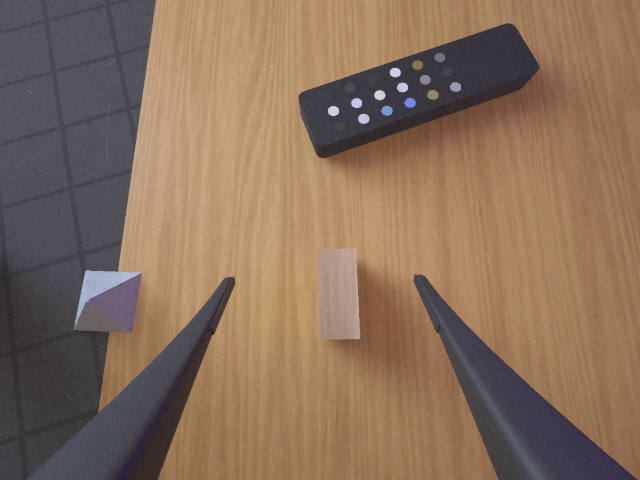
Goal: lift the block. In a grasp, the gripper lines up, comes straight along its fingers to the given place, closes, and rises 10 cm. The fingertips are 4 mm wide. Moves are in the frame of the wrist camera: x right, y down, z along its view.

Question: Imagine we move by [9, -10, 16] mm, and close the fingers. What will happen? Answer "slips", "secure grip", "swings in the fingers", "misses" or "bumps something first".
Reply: misses

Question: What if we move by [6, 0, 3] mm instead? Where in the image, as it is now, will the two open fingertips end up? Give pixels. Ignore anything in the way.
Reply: [249, 279] and [425, 276]

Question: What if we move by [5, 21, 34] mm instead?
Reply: [259, 308] and [404, 306]

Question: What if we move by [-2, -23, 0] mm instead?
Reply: [230, 232] and [409, 230]

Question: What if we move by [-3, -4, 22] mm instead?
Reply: [240, 267] and [395, 265]

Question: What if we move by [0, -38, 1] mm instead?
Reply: [235, 201] and [413, 198]

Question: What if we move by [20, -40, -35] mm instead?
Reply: [263, 182] and [498, 178]
